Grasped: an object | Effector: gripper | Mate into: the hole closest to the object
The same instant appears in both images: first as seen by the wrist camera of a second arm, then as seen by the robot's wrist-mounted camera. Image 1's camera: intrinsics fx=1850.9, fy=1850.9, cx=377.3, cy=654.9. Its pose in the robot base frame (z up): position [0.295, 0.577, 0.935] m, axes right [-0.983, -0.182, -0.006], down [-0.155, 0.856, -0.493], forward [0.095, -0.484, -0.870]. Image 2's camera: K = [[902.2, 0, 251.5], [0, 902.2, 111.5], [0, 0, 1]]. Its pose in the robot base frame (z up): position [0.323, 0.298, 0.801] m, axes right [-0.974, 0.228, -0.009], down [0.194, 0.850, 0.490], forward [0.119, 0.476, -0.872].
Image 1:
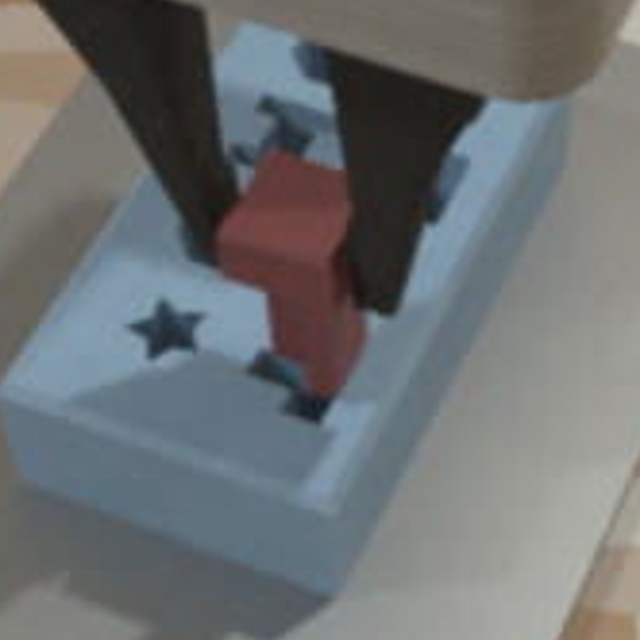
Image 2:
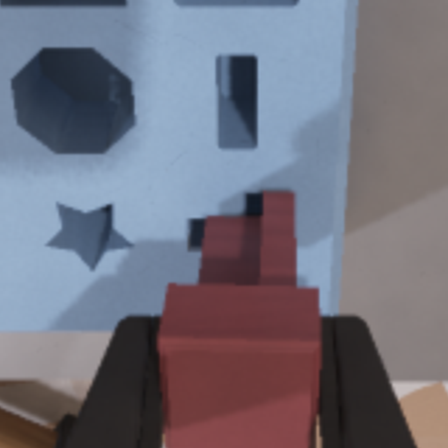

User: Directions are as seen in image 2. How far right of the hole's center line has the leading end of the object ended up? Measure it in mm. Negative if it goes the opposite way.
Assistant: +2.0
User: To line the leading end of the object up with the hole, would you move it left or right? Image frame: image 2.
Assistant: left
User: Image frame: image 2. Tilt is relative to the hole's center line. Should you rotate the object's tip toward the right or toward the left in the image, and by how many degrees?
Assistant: Toward the left, 2°
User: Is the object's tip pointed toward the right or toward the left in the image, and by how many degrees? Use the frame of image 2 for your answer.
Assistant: Toward the right, 2°
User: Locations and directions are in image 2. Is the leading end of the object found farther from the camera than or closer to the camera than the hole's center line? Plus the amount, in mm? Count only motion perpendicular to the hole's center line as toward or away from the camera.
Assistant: 3.1 mm closer
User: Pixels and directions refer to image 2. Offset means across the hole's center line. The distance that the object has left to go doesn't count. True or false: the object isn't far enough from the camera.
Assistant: True
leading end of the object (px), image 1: (314,360)
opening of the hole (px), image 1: (296,374)
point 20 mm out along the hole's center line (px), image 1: (291,297)
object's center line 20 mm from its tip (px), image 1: (307,281)
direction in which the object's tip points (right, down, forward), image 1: [0.03, 0.50, 0.86]
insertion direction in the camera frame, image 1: [0.01, 0.49, 0.87]
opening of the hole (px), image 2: (238,235)
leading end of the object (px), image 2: (250,224)
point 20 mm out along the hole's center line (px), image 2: (235,319)
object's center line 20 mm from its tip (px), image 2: (245,308)
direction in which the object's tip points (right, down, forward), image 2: [0.04, -0.49, 0.87]
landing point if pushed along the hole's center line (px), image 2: (250,219)
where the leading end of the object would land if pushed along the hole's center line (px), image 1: (315,364)
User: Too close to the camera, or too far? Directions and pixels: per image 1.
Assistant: Too far.
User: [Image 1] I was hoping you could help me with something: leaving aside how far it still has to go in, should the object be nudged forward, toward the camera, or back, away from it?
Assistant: forward
